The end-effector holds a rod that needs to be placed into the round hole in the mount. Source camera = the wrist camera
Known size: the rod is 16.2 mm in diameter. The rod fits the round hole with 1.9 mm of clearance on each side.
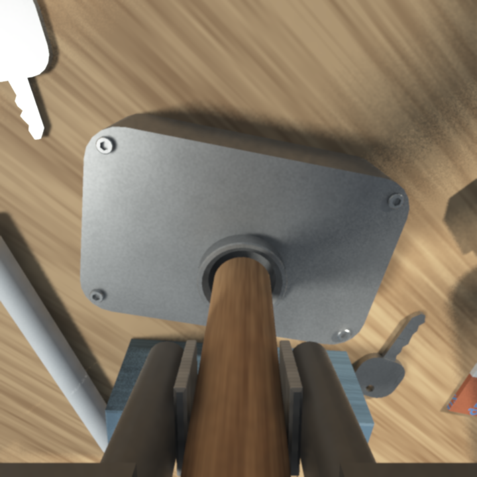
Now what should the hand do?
Swing the rod's rear end 2° to the right and 2° further from the camera, pivoting on its tip. Move the rod 1.6 mm further from the camera. Then guide it straight in.
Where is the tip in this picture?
(242,282)
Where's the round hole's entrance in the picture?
(242,283)
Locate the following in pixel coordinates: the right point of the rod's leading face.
(270,282)
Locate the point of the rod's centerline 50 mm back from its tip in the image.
(237,427)
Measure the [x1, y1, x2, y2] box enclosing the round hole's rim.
[208, 253, 276, 312]
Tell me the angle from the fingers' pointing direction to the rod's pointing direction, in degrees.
10°
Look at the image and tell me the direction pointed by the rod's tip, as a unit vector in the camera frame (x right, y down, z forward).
[0.03, -0.39, 0.92]
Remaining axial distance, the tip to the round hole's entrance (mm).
1.9 mm
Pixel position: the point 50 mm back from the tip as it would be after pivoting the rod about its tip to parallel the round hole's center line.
(248,435)
